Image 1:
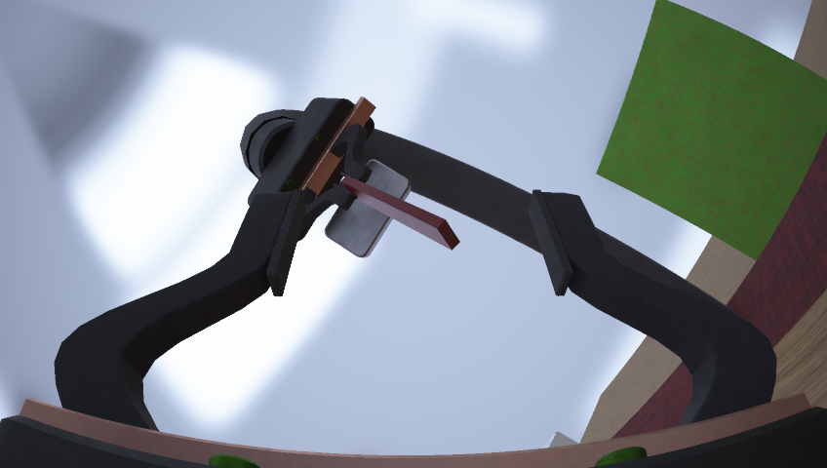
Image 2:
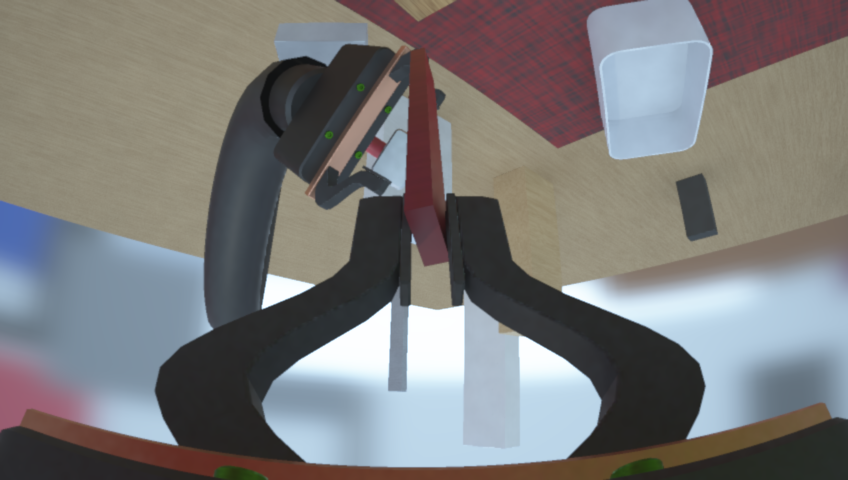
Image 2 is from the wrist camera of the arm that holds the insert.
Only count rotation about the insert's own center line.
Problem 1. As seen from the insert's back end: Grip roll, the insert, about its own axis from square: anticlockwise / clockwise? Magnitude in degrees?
15.3° anticlockwise

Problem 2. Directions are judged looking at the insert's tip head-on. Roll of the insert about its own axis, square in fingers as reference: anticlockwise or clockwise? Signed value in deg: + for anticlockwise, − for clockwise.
-15.3

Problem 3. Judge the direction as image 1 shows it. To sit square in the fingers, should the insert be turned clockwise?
No

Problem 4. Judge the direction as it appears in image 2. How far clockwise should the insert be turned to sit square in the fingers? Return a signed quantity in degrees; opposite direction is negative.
15.3

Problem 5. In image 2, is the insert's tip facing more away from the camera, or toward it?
Away
